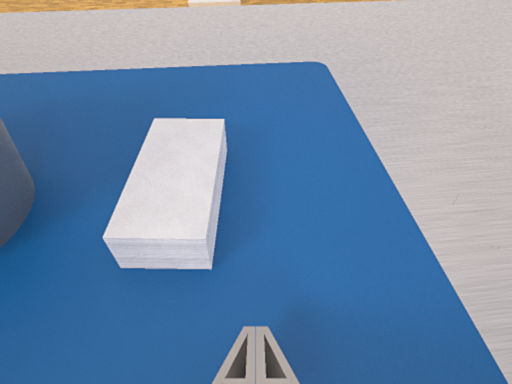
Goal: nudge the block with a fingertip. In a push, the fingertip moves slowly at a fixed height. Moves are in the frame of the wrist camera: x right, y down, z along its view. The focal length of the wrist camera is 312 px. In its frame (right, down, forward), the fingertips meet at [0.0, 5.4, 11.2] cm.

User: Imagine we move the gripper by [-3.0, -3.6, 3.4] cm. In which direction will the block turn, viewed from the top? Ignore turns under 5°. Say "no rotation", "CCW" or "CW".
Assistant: no rotation

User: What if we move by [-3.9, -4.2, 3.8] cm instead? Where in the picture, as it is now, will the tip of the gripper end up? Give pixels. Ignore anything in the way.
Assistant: [175, 216]

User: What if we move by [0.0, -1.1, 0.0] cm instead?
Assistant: [255, 311]

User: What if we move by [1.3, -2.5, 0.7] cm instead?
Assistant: [289, 268]
